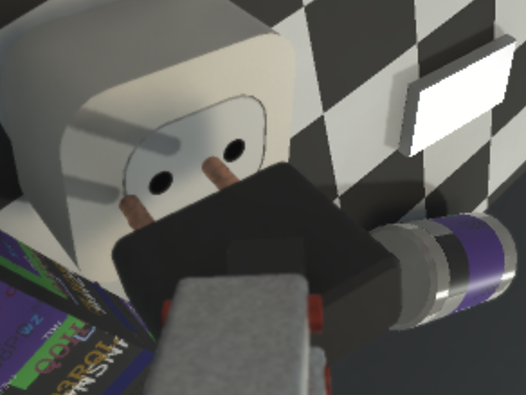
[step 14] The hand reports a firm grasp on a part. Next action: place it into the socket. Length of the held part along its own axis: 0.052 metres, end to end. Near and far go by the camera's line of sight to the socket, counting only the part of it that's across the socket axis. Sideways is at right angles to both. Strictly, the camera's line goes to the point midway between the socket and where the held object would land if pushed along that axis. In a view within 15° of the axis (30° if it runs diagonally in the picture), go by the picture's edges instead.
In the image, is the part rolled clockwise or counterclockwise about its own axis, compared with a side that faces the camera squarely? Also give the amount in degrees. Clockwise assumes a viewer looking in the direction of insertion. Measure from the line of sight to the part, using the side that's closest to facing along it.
Clockwise, 19°
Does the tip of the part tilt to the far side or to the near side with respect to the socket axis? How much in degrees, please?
Far side, 10°
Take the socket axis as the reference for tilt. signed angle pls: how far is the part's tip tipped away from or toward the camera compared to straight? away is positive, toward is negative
+10°
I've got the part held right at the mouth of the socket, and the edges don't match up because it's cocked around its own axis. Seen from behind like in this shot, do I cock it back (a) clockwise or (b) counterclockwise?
a
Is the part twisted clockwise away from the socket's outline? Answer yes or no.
No
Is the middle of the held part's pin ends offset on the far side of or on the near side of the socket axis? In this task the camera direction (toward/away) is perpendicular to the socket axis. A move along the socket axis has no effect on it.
Near side
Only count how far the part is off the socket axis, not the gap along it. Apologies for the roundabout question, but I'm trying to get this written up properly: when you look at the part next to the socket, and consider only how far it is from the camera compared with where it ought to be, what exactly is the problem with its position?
It's too close to the camera
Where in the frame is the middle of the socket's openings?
(198, 166)
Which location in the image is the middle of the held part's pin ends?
(169, 183)
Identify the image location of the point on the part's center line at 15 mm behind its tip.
(202, 222)
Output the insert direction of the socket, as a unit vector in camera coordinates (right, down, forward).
[-0.65, -0.43, 0.62]
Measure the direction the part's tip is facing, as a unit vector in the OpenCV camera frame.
[-0.55, -0.37, 0.75]
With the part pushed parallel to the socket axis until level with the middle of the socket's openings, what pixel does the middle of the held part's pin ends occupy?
(163, 176)
